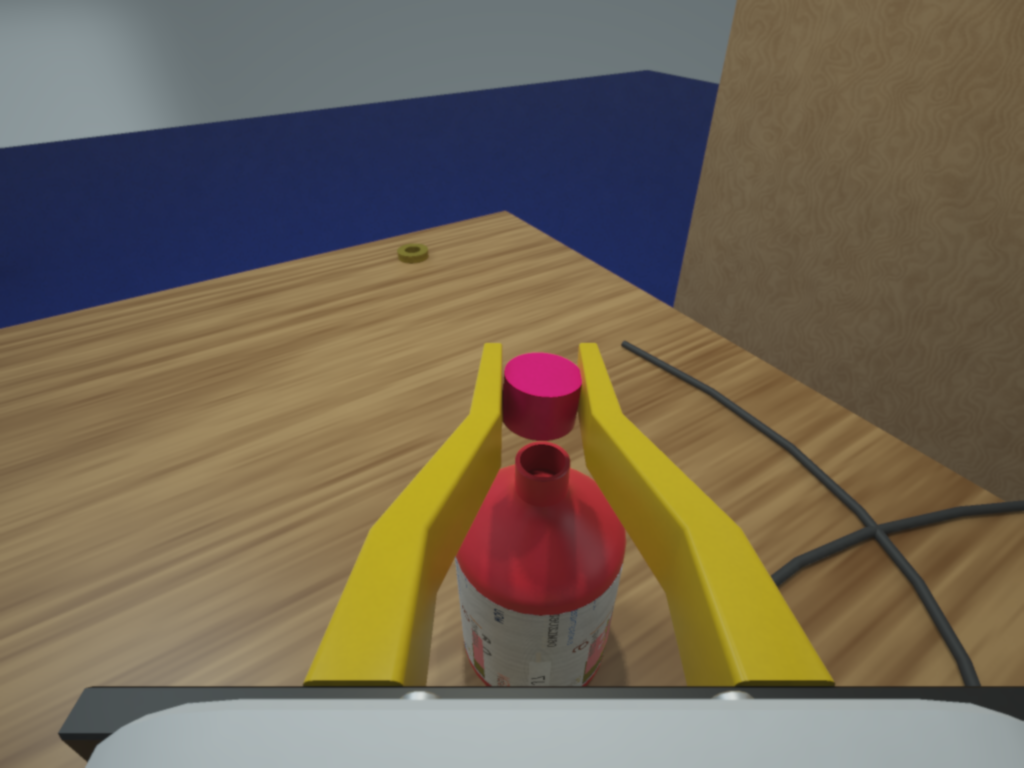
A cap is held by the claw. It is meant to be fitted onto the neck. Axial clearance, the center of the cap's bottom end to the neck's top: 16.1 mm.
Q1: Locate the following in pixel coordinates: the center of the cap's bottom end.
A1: x=538, y=417
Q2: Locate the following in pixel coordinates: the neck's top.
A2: x=542, y=460
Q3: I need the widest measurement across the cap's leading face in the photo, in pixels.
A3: 74
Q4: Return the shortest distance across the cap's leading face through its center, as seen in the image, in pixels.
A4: 46
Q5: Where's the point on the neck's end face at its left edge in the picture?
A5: x=514, y=458
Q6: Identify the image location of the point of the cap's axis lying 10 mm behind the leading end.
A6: x=542, y=385
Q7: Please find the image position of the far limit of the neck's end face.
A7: x=543, y=440
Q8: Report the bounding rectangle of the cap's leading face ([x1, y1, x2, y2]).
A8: [500, 395, 574, 442]
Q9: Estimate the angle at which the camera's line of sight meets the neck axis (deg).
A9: 44
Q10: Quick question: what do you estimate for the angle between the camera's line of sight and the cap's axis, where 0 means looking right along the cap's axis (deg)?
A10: 52
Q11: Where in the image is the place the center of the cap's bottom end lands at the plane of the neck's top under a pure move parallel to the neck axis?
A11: x=536, y=462
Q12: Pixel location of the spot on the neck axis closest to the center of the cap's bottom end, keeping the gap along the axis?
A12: x=544, y=415
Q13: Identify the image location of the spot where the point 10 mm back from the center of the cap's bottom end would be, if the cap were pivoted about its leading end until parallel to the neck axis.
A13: x=539, y=386
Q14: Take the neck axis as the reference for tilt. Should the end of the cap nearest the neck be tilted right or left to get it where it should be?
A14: right
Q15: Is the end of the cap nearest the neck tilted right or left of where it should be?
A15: left
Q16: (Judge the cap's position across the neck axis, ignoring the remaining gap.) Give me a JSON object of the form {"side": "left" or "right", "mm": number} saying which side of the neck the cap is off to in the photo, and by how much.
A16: {"side": "left", "mm": 1.7}
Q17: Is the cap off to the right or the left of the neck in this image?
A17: The left
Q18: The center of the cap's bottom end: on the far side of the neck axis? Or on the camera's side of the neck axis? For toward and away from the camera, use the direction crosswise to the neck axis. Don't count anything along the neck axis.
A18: camera's side
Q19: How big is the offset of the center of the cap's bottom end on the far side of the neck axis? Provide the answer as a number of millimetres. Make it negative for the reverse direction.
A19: -1.0
